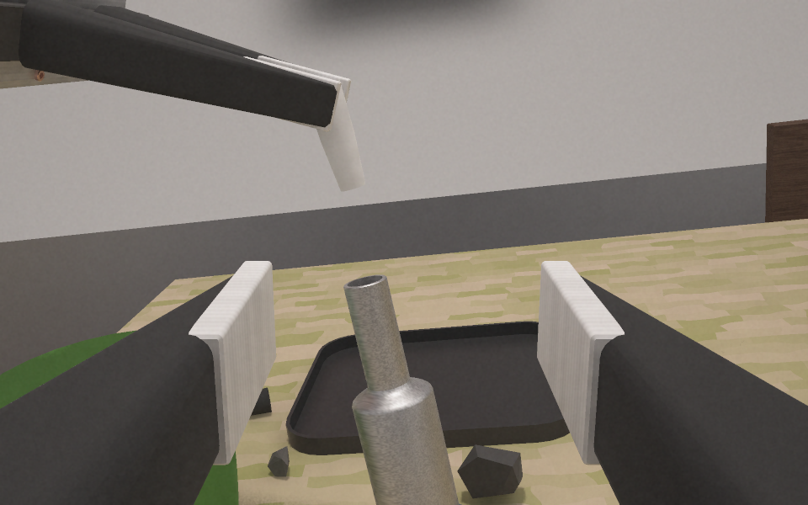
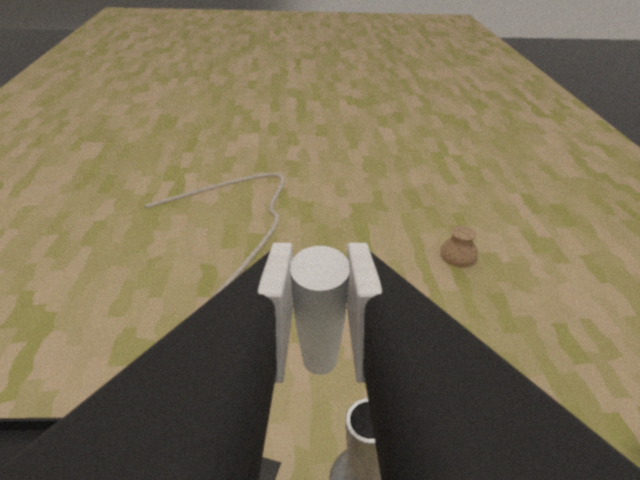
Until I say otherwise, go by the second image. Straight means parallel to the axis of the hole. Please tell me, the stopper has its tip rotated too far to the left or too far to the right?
Too far to the left.
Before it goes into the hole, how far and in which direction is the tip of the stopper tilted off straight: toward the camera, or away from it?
3° away from the camera
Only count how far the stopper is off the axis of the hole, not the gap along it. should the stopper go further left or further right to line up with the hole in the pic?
further right
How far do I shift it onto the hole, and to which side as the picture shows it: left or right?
16.7 mm to the right
